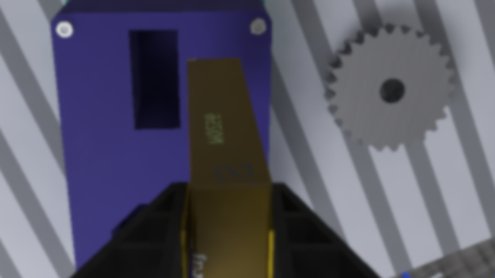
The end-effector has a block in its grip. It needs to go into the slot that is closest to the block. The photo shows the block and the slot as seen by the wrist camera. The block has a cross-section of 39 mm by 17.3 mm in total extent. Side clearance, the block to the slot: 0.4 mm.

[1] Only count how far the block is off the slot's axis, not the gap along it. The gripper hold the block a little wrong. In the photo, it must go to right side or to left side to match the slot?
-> Left side
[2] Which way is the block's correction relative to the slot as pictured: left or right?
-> Left
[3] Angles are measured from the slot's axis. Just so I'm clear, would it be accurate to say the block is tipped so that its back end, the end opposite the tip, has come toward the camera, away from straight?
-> No
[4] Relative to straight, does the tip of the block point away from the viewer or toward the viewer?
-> toward
